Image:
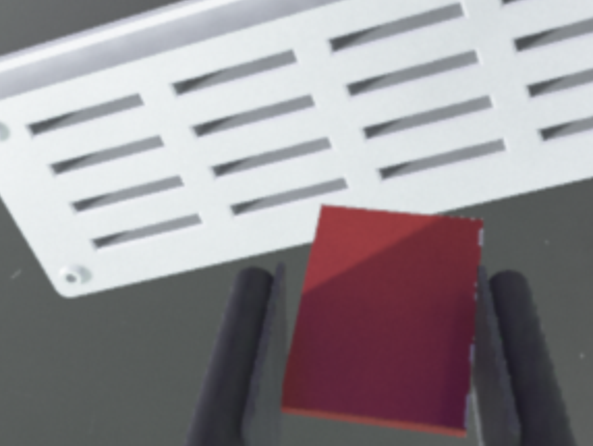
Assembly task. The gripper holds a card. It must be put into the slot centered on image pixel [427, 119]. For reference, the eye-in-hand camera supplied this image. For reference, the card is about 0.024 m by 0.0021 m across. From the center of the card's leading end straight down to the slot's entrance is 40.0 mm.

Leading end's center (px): (401, 214)
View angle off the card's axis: 55°
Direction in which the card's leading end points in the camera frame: [0.17, -0.74, 0.65]
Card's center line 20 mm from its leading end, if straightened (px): (396, 304)
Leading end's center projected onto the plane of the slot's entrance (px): (408, 88)
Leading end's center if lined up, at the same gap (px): (424, 250)

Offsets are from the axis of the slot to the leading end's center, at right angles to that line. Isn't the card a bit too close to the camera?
Yes

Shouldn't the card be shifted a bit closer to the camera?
No

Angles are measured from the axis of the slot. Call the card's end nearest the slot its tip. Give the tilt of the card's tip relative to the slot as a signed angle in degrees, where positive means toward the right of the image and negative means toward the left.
+5°

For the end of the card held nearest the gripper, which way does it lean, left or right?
left

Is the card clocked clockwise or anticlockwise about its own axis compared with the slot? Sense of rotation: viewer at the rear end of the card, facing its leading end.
Clockwise

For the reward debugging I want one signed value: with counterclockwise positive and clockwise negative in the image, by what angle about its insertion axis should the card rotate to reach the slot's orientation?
18°

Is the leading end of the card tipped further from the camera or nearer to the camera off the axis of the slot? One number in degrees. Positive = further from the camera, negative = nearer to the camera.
-20

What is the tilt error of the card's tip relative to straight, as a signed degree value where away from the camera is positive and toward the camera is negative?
-20°

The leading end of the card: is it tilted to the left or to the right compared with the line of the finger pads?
Right
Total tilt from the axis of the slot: 20°
